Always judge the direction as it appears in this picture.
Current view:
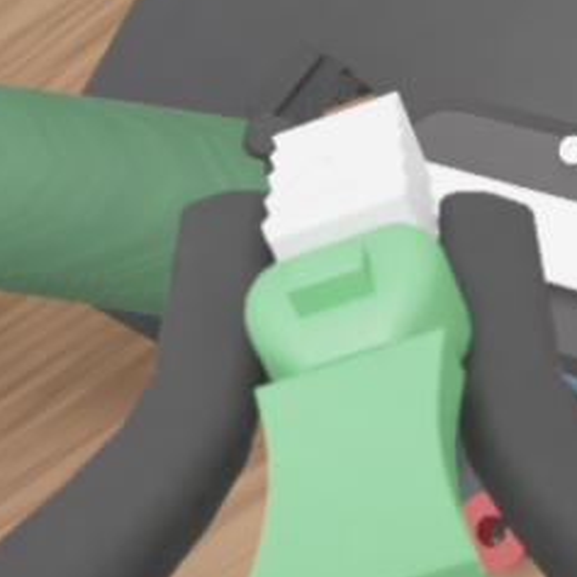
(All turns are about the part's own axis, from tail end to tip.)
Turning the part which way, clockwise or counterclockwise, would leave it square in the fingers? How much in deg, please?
clockwise, 21.1 degrees
